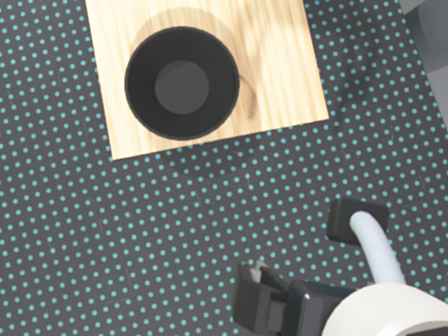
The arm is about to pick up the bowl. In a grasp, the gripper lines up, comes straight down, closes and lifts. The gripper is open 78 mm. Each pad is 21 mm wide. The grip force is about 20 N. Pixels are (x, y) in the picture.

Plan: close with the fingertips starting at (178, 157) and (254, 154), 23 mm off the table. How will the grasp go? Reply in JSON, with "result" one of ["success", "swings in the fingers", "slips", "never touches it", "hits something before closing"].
{"result": "never touches it"}
